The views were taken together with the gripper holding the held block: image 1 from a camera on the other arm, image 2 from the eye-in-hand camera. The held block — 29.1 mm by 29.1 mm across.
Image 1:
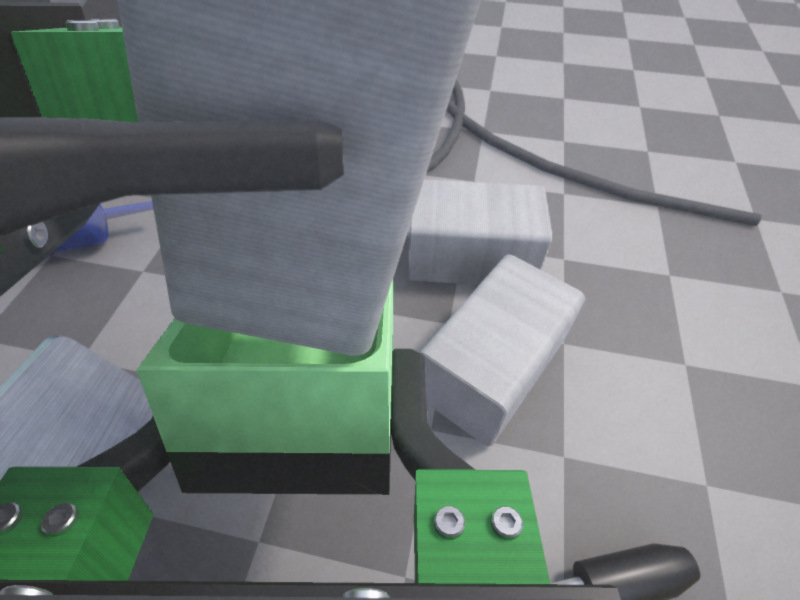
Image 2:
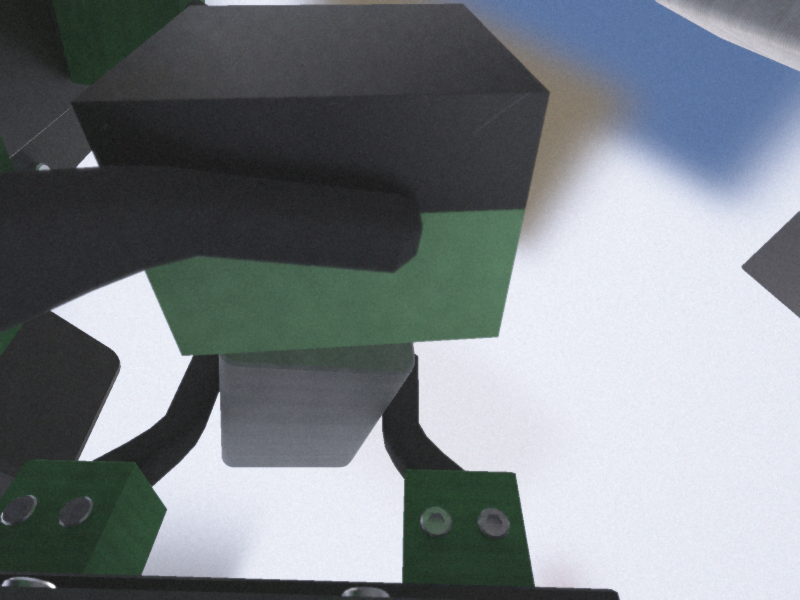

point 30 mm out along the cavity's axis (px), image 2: x=354, y=384
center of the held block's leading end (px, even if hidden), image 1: x=292, y=272
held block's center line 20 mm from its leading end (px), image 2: x=307, y=348
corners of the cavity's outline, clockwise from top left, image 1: x=225, y=259, x=382, y=260, x=374, y=360, x=156, y=358
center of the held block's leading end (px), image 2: x=323, y=288

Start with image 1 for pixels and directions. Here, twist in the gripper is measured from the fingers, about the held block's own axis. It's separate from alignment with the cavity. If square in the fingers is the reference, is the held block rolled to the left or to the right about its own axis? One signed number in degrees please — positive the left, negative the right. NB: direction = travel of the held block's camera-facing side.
6.5
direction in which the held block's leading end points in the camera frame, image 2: [0.28, -0.57, -0.77]
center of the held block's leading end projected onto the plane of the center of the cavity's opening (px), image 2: x=318, y=247
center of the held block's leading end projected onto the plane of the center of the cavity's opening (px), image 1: x=297, y=313
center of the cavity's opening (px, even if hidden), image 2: x=343, y=256

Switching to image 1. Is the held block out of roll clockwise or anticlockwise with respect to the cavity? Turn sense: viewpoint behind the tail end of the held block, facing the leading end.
clockwise

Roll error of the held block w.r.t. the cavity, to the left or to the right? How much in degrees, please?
1.7° left
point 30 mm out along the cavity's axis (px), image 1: x=263, y=128

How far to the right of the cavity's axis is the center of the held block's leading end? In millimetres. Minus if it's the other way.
1.4

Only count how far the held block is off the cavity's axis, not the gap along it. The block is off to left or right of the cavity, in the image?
Right

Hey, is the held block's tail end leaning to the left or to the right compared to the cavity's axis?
right
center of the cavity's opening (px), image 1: x=287, y=301
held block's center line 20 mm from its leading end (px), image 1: x=302, y=167

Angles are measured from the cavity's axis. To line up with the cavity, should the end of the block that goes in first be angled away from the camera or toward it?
toward
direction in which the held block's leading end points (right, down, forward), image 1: [-0.23, 0.67, 0.71]

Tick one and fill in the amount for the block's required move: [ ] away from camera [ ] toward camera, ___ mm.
Away from camera, 4.3 mm

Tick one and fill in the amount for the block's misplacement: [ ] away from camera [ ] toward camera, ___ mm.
Toward camera, 4.3 mm

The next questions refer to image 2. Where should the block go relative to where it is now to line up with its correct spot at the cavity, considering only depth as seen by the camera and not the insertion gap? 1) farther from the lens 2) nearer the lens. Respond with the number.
2

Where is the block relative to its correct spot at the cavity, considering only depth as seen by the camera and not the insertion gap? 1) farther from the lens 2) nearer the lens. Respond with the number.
1
